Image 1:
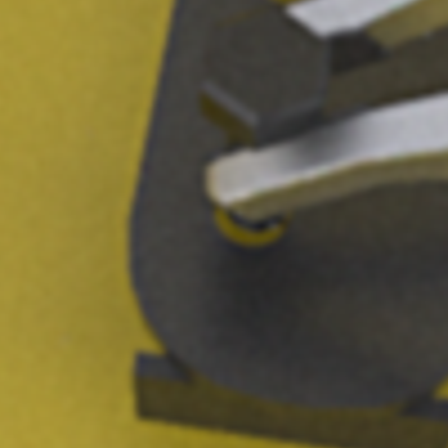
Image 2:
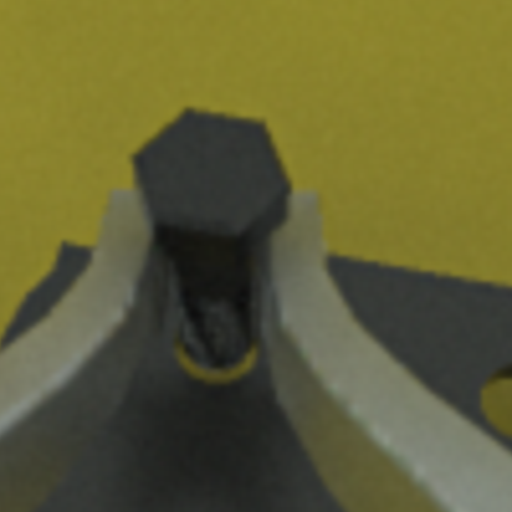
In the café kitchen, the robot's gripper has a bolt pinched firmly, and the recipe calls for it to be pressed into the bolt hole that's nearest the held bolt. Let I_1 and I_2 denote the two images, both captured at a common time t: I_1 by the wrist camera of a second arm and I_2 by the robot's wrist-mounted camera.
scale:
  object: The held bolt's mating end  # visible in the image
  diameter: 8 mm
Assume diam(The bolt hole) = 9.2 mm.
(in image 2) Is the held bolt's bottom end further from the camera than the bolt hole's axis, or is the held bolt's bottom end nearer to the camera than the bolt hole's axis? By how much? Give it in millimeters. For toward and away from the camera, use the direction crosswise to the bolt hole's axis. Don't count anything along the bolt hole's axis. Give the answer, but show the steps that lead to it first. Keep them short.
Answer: Image 2: tip at (216, 340), bolt hole at (217, 344)
Image 1: tip at (256, 202), bolt hole at (252, 209)
Let g be the gap along the axis, d the offset away from image 2's camera, and s the offset to the right in image 2
s ≈ 0.0 mm
In image 2 it looks 0.4 mm out along the axis: 0.45 g + 0.9 d = 0.4
In image 1 it looks 0.4 mm across the axis (right is positive): -1.0 d - 0.09 s = 0.4
Solving: g = 1.7 mm, d = -0.4 mm
So: 0.4 mm nearer

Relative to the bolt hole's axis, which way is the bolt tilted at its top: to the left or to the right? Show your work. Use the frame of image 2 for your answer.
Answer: Tip at (216, 340)
30 mm back along its center line: (210, 190)
If it were straight, that would be at (223, 191)
The difference has a component of 12.9 px to the left
At about 11.19 px/mm, that's 12.9 / 11.19 = 1.2 mm
Its top leans asin(1.2 / 30) = 2° that way, so its tip points to the right
So: Left
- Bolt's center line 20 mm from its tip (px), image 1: (262, 125)
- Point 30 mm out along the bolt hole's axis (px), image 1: (260, 79)
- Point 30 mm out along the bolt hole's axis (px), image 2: (223, 197)
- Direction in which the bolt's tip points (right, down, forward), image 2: [0.03, 0.70, 0.71]
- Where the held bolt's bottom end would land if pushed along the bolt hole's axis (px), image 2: (216, 348)
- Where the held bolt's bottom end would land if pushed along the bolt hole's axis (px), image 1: (256, 209)
